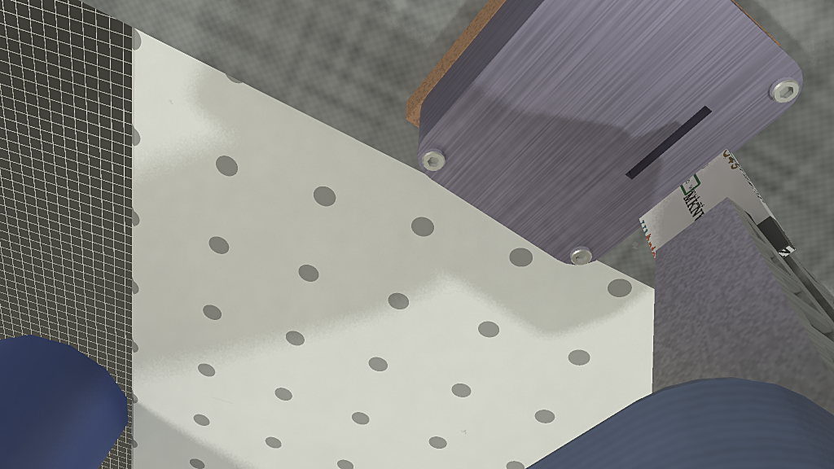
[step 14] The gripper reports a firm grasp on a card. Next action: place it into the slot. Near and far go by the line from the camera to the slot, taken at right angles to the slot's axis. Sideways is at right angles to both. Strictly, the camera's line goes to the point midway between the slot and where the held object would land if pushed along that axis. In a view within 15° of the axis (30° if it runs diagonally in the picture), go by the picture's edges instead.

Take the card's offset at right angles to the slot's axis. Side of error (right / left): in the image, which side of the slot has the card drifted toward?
Left
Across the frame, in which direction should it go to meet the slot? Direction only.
right
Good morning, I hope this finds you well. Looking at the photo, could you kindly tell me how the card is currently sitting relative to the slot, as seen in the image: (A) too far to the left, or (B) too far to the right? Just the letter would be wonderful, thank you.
A
